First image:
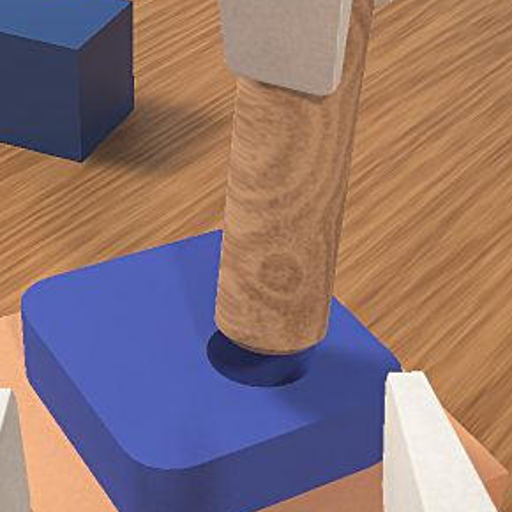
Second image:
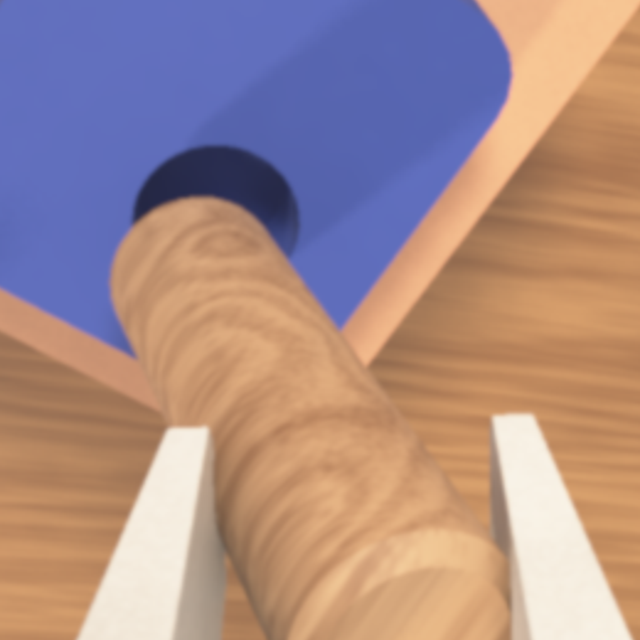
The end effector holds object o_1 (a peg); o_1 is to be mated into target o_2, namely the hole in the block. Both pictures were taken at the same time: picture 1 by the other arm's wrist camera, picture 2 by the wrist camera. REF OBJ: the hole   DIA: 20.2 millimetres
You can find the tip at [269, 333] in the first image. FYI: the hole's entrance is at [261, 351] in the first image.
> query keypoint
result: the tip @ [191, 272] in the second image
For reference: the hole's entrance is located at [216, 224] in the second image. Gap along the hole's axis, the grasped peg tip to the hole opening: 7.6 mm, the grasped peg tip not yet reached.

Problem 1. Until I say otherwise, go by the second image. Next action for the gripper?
Swing the peg's tail end 10.6 degrees to the left, pivoting on its tip. Move the peg 3.6 mm to the right and 2.4 mm toward the viewer. Then guide it straight in.
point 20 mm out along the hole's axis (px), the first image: [268, 261]
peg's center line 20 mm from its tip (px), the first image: [282, 228]
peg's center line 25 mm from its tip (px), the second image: [245, 364]
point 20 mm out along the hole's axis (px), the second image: [226, 296]
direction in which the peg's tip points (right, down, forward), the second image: [-0.35, -0.46, 0.82]
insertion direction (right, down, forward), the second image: [-0.17, -0.50, 0.85]
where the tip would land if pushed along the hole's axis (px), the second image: [188, 245]
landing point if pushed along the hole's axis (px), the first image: [267, 366]
